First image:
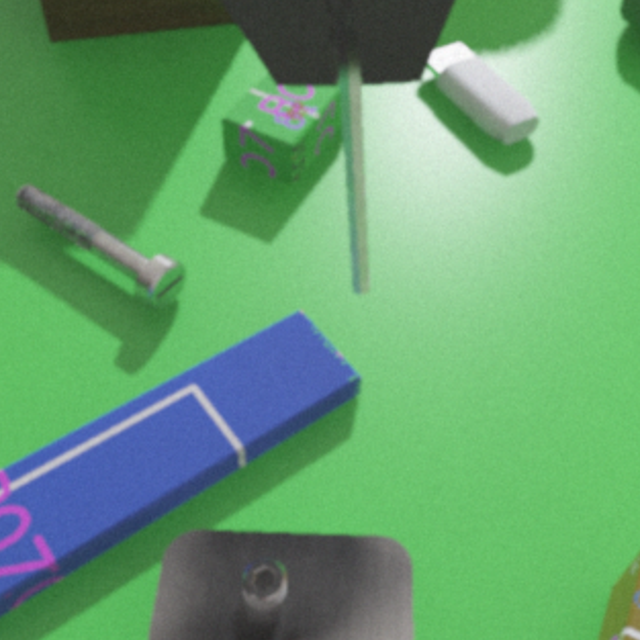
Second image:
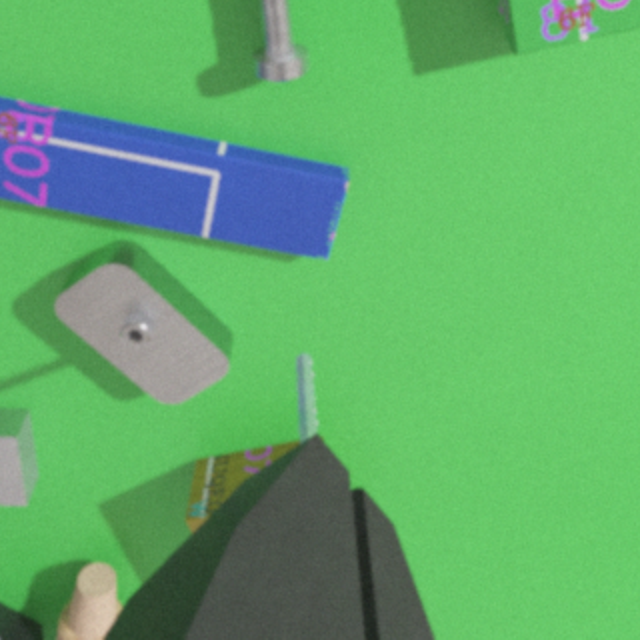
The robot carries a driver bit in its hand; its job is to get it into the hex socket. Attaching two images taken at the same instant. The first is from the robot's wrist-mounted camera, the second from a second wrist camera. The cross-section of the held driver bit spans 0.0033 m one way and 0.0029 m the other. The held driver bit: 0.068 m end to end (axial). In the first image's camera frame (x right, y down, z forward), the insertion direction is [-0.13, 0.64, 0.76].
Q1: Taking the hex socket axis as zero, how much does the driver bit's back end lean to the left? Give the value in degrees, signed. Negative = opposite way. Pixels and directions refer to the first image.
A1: 6.0
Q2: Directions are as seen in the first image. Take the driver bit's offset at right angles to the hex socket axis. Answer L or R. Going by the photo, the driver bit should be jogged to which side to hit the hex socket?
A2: L
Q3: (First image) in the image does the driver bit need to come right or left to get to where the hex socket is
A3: left
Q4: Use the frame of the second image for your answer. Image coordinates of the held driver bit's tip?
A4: x=303, y=360
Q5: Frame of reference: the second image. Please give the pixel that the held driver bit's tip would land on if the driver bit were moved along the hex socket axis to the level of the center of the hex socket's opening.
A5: x=307, y=283
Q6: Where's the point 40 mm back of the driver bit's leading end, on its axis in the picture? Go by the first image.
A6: x=349, y=69
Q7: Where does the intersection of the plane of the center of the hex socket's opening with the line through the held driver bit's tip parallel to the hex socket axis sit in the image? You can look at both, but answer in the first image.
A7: x=353, y=372
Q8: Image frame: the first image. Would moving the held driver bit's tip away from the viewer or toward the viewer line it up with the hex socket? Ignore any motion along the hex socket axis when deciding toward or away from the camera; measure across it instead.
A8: toward
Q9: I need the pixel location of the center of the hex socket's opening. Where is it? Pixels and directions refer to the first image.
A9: x=264, y=578
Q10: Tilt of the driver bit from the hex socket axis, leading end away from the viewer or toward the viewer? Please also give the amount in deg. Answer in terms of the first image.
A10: toward, 10.3 deg
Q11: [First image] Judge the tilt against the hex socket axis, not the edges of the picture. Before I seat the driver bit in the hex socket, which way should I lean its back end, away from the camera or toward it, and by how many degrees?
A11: Toward the camera, by 10.3 degrees.
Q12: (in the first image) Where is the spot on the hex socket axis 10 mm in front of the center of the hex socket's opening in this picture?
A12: x=263, y=553
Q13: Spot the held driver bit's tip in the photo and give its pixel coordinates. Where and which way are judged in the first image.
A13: x=361, y=290
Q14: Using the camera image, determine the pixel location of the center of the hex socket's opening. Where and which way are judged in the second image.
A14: x=135, y=335
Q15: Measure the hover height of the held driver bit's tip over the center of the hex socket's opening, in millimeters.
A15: 25 mm
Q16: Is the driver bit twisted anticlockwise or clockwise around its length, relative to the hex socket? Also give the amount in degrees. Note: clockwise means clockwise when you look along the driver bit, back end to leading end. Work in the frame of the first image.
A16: clockwise, 2.1 deg
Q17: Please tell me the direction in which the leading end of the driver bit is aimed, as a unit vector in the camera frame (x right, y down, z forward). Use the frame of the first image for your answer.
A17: [-0.01, 0.77, 0.64]
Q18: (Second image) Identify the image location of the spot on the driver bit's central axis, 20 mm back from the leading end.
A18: x=307, y=421
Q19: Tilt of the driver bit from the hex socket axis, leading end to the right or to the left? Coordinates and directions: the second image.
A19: left
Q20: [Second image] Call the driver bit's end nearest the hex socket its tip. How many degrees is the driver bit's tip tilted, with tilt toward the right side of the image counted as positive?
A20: -1.6°
